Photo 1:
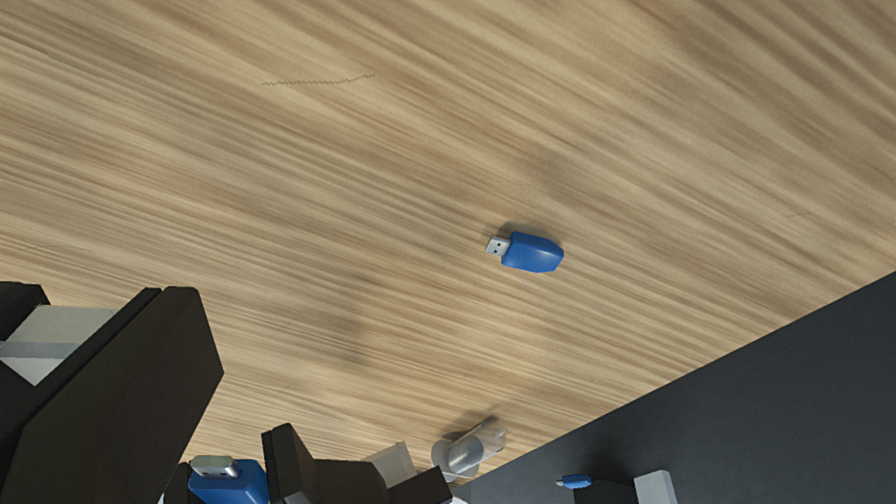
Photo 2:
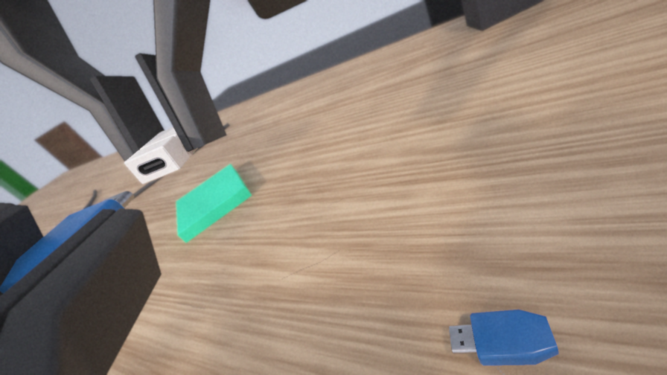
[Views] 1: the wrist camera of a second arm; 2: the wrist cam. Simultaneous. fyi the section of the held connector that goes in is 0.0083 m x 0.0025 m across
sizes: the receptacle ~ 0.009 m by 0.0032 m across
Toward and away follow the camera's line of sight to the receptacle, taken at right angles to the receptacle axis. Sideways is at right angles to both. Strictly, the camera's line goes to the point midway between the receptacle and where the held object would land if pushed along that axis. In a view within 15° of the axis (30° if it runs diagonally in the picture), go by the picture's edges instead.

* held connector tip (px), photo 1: [211, 461]
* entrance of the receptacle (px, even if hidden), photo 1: [151, 409]
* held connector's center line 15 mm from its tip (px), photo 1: [234, 485]
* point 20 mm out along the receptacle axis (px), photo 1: [196, 454]
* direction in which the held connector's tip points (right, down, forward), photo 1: [0.04, -0.72, -0.69]
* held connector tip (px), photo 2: [119, 198]
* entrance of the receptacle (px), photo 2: [151, 166]
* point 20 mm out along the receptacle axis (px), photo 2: [111, 206]
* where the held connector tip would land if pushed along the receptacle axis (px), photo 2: [158, 159]
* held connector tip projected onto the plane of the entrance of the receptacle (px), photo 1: [168, 416]
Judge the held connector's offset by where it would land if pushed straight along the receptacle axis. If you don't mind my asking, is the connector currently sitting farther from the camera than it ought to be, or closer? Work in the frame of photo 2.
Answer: closer
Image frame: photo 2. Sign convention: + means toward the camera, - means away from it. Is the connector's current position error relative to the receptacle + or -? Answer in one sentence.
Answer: The error is +.
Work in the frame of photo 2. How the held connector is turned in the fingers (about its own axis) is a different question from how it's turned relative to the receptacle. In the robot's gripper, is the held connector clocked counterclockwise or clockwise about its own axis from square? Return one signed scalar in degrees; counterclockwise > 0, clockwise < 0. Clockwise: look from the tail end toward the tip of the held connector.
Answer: +25
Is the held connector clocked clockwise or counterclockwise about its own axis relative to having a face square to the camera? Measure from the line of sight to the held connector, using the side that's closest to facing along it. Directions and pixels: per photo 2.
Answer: clockwise
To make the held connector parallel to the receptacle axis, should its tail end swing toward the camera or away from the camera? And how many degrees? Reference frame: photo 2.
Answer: 0°
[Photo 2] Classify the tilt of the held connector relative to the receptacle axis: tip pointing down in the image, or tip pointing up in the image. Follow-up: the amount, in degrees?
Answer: 0°
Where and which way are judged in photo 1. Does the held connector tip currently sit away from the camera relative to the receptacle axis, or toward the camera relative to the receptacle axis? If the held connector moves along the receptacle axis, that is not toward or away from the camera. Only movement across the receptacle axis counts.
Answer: toward
